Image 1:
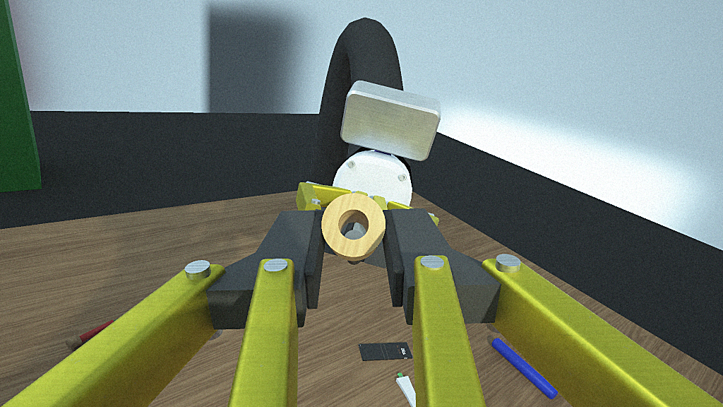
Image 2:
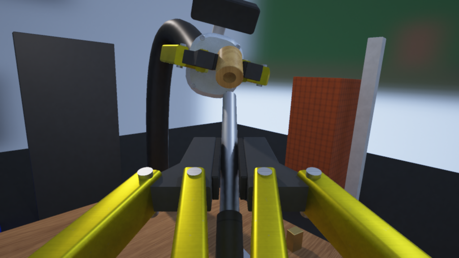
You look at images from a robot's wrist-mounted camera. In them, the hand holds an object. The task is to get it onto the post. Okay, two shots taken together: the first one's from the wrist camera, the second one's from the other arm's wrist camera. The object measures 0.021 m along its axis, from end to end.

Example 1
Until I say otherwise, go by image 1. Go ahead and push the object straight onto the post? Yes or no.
Yes. It's lined up and straight, so push it straight on.
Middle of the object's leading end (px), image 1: (353, 234)
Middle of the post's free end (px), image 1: (353, 240)
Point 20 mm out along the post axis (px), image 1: (353, 233)
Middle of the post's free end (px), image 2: (229, 96)
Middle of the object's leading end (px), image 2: (229, 77)
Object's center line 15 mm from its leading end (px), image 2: (229, 63)
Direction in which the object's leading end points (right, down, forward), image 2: [0.00, 0.75, -0.66]
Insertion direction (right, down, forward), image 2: [0.00, 0.75, -0.66]
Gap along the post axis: 16.7 mm
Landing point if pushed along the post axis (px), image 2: (229, 96)
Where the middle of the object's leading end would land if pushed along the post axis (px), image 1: (353, 240)
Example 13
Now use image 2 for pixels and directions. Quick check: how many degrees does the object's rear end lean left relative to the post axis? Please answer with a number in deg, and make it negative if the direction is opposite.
0
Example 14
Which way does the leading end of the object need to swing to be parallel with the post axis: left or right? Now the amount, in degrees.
0°
